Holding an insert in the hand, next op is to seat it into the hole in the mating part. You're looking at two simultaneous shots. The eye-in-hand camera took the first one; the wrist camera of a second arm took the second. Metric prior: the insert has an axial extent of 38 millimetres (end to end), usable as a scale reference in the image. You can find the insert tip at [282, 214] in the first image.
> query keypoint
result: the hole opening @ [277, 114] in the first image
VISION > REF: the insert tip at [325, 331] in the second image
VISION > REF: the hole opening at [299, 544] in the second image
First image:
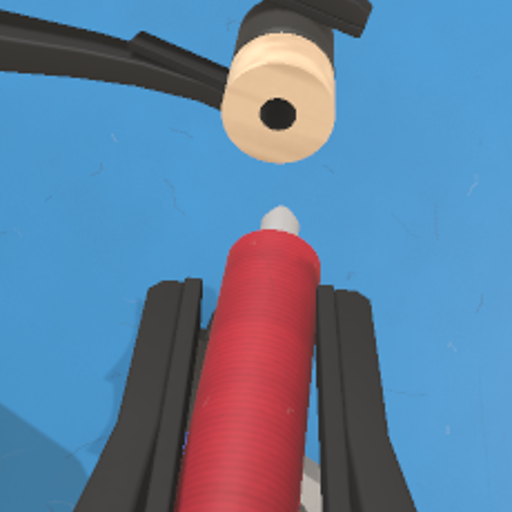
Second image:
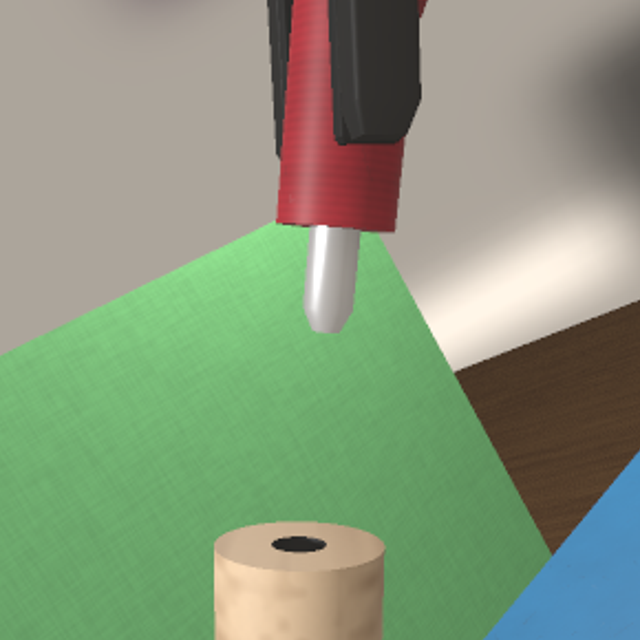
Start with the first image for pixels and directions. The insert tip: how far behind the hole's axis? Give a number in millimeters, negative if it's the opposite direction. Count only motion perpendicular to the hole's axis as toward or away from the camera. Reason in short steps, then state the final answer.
The first image: tip at [282, 214], hole at [277, 114]
The second image: tip at [325, 331], hole at [299, 544]
Let g be the gap along the axis, d the offset away from the first image's camera, and s the offset to the right in the first image
s ≈ 1.5 mm
In the first image it looks 10.5 mm out along the axis: 0.49 g + 0.87 d - 0.01 s = 10.5
In the second image it looks 17.0 mm out along the axis: 0.96 g + 0.07 d + 0.28 s = 17.0
Solving: g = 17.1 mm, d = 2.5 mm
So: 2.5
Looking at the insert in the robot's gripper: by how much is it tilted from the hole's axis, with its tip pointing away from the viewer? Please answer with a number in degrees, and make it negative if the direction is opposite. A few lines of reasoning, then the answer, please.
If it were straight, the insert would be seen about 35° from end-on
It's seen about 39° from end-on
Its back end leans 39 - 35 = 4° away from the viewer, so its tip points toward the viewer
So: -4
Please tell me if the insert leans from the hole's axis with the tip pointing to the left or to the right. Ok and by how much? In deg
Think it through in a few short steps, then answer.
Tip at [282, 214]
30 mm back along its center line: [243, 460]
If it were straight, that would be at [263, 444]
The difference has a component of 18.5 px to the left
At about 13.0 px/mm, that's 18.5 / 13.0 = 1.4 mm
Its back end leans asin(1.4 / 30) = 3° that way, so its tip points to the right
So: right, 3°
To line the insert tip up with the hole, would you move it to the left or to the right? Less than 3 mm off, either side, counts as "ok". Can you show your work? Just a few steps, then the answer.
Tip at [282, 214], hole at [277, 114]
Gap along the axis ≈ 17.1 mm
Pushed straight in, it lands at [288, 133]
Its miss has a component of 12.4 px to the right
Scale that way ≈ 8.12 px/mm
Offset = 12.4 / 8.12 = 1.5 mm
So: ok
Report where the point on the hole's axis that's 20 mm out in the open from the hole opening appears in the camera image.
[267, 209]
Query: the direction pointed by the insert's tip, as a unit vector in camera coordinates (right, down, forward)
[0.13, -0.47, 0.87]
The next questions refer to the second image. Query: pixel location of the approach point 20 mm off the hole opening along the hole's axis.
[300, 296]
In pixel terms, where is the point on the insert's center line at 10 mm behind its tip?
[337, 202]
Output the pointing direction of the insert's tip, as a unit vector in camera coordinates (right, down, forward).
[-0.08, 0.97, 0.23]
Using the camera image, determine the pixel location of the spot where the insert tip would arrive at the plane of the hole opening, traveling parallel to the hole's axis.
[323, 537]
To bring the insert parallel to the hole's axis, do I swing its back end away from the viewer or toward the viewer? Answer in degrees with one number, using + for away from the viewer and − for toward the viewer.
2
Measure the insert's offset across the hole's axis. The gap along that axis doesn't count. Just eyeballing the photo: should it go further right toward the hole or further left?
It should go further left.
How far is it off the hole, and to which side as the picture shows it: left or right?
2.0 mm to the right
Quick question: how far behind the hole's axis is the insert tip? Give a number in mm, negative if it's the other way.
2.1
